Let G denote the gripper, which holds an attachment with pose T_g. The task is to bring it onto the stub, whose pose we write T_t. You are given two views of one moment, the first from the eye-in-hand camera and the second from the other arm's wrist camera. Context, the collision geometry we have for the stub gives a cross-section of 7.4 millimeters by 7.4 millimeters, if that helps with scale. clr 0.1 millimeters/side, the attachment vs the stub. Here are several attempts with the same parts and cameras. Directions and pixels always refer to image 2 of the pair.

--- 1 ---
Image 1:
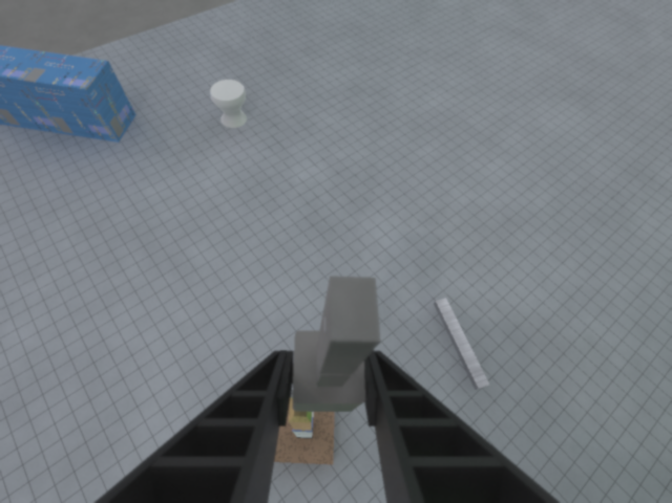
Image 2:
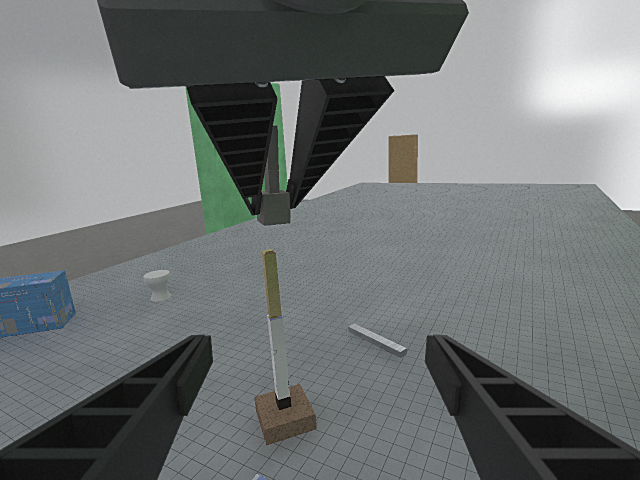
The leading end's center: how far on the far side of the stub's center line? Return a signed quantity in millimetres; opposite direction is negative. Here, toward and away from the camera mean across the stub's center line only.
8.1
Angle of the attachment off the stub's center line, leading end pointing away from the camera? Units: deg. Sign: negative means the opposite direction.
-1
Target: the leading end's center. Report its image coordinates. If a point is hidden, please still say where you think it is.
(273, 222)
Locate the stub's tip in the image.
(268, 250)

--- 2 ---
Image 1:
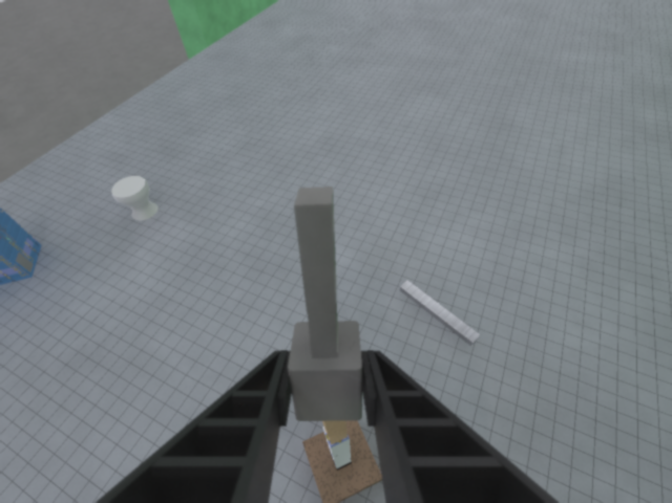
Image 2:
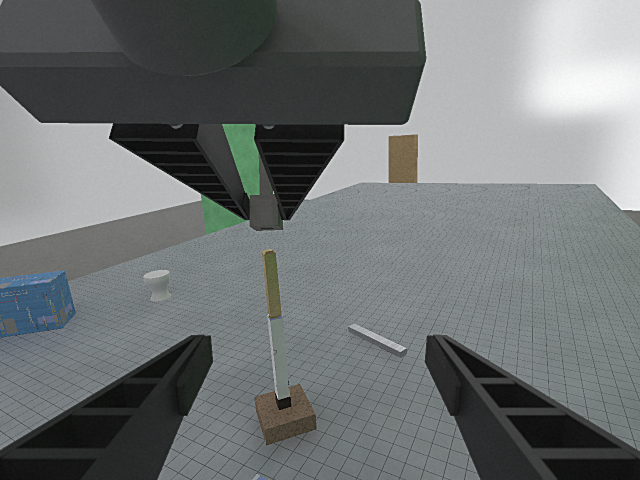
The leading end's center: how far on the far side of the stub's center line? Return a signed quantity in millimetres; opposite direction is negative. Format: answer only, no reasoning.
-2.0
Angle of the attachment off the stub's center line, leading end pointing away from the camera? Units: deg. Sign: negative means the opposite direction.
-22
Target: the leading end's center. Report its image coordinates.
(267, 228)
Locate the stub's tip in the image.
(268, 250)

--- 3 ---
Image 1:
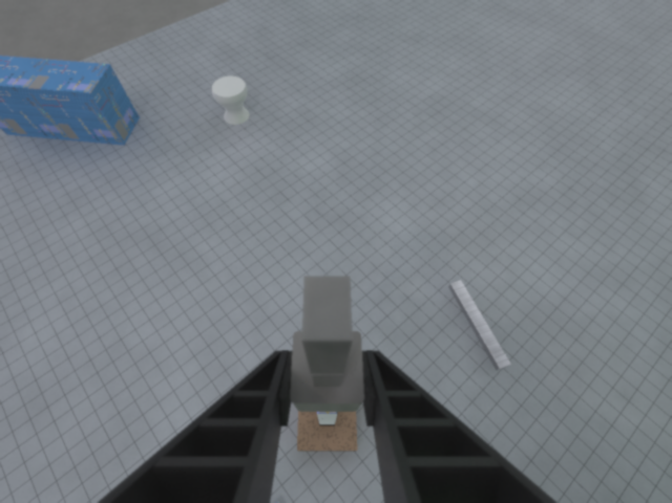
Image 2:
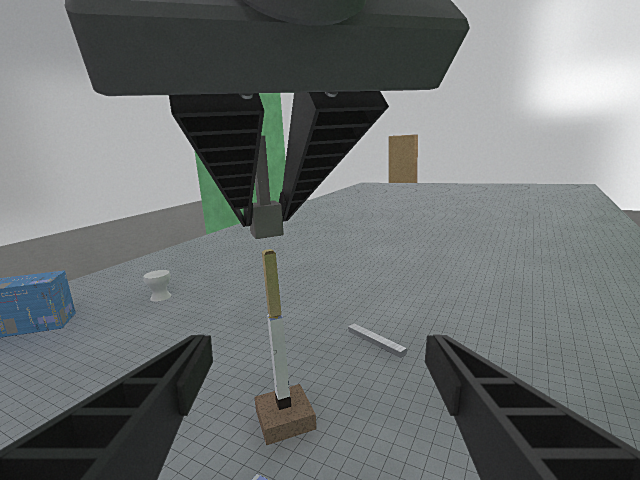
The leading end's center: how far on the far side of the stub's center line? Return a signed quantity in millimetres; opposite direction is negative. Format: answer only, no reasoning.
0.0
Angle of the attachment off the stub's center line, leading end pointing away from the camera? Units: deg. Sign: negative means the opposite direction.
0
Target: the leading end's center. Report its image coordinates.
(266, 234)
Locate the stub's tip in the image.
(268, 250)

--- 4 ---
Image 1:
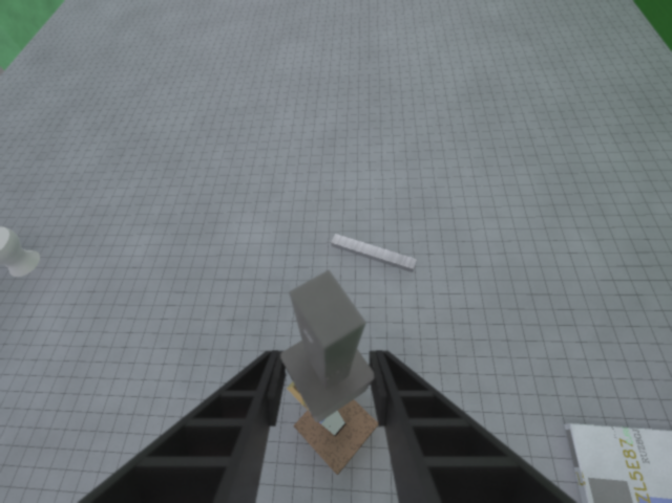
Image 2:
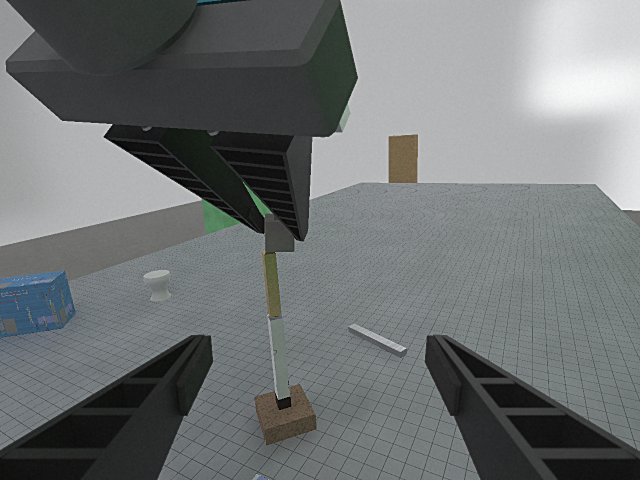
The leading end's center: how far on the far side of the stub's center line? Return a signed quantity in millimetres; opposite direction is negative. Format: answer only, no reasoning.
-3.1
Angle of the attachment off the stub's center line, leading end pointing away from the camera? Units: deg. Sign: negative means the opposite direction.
5
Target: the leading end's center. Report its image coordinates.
(279, 247)
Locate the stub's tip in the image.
(268, 250)

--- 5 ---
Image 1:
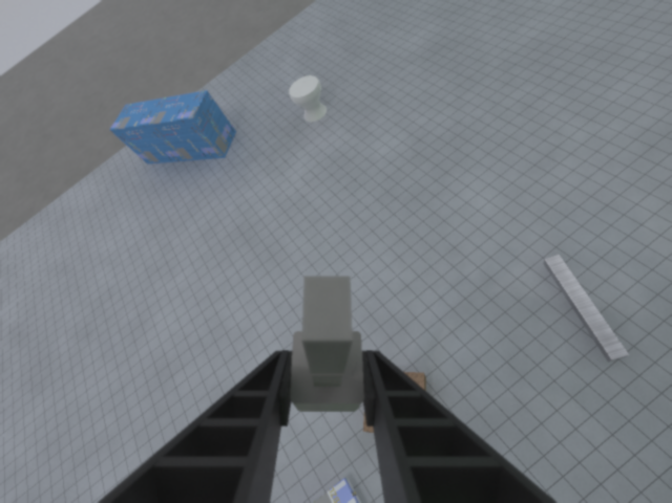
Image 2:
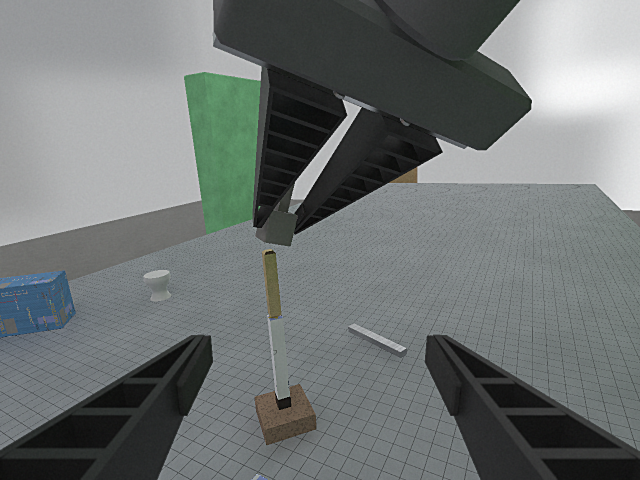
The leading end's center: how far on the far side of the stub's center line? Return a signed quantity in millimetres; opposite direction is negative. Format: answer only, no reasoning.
-7.5
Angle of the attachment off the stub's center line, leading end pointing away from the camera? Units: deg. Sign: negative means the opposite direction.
-6
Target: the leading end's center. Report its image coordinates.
(272, 241)
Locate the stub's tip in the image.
(268, 250)

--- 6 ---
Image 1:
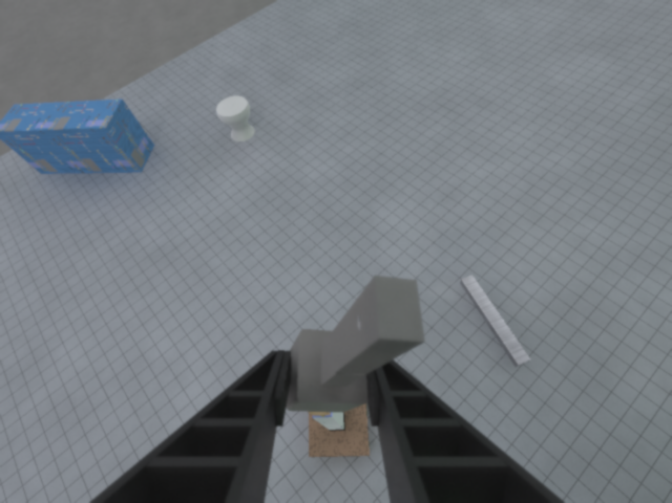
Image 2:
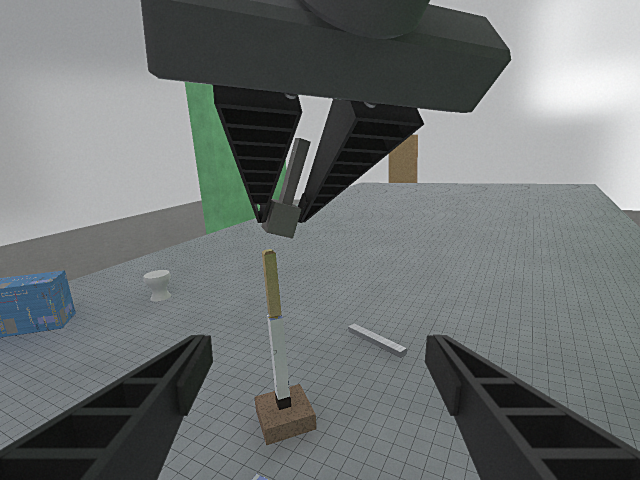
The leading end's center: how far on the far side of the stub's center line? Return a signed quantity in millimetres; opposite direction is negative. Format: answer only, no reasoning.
1.2
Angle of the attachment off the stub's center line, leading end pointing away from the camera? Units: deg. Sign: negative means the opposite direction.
-3
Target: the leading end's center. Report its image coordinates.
(276, 232)
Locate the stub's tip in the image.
(268, 250)
